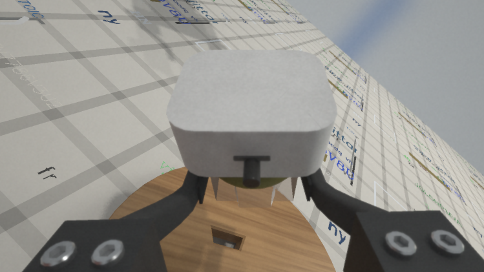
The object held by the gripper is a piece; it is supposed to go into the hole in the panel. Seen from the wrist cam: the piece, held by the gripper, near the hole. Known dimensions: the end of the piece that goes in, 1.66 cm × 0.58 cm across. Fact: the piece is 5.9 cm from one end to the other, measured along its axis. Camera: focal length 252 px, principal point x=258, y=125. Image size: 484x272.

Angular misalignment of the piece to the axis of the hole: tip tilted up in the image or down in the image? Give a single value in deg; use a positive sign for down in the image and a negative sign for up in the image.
+21
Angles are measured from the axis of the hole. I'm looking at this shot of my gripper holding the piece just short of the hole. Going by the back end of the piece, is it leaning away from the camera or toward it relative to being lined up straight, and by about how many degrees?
Toward the camera, 29°
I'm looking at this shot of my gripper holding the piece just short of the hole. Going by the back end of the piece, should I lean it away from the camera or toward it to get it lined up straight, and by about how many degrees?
Away from the camera, 29°
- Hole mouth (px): x=227, y=238
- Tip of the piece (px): x=255, y=201
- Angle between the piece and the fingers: 71°
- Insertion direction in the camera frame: [-0.56, 0.65, 0.52]
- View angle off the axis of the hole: 37°
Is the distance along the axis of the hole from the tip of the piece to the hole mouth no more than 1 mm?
No
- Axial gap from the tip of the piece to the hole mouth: 27.5 mm
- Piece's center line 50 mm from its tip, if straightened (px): x=344, y=122
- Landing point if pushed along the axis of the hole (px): x=222, y=230
